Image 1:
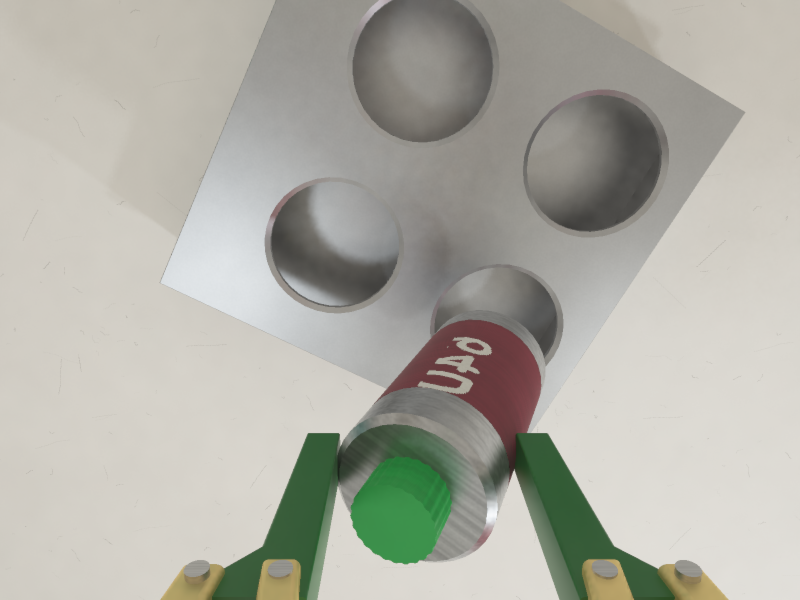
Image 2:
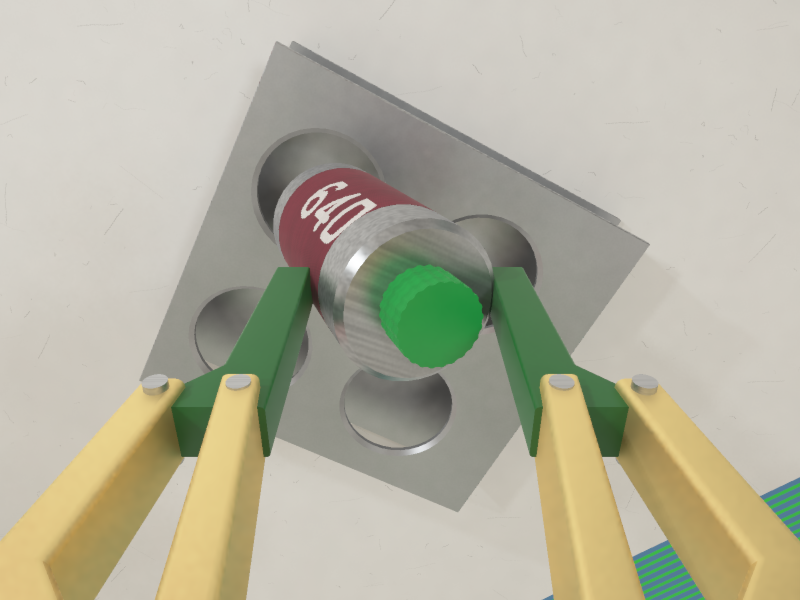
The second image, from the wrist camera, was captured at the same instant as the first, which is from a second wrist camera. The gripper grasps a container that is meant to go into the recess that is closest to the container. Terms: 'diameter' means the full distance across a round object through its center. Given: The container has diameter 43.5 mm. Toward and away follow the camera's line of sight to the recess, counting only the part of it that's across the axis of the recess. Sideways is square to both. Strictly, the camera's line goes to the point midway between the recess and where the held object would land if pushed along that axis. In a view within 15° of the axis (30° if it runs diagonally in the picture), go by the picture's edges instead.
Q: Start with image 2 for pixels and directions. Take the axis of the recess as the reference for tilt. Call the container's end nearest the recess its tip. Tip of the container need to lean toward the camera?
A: Yes
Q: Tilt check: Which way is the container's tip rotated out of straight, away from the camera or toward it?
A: The tip is rotated 10.0° away from the camera.
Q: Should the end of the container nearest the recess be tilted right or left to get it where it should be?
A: right
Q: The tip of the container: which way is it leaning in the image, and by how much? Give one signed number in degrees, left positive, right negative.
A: 18.7°
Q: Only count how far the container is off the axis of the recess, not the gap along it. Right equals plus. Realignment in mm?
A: -8.3 mm
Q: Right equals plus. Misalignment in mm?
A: 8.3 mm
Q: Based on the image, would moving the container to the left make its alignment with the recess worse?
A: No
